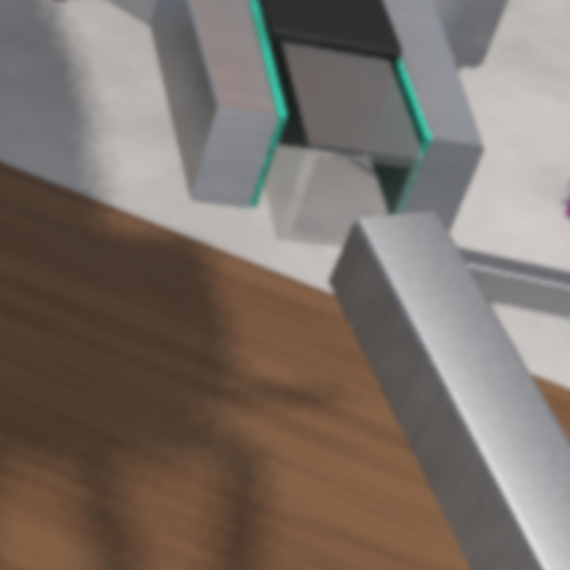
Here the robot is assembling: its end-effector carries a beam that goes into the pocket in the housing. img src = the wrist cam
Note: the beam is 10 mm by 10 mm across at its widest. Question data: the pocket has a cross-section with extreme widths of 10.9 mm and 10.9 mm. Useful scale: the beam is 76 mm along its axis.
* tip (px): (383, 247)
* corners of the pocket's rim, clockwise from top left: (317, 154), (410, 167), (381, 242), (290, 231)
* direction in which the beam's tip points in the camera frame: [-0.47, -0.69, 0.55]
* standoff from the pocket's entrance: 13.7 mm
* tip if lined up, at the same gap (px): (373, 278)
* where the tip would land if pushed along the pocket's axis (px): (359, 169)
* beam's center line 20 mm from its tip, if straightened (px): (424, 383)

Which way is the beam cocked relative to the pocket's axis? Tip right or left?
left

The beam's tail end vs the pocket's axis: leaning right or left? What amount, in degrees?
9 deg right

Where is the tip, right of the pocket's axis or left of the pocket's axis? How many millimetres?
1.9 mm right

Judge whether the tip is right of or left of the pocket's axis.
right

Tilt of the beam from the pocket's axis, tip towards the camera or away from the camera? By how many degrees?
14 deg towards

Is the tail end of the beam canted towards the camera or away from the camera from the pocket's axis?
away

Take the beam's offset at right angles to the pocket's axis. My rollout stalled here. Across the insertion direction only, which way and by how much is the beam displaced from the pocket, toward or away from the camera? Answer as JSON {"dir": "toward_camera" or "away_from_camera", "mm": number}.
{"dir": "toward_camera", "mm": 3.8}

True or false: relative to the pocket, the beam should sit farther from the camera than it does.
True
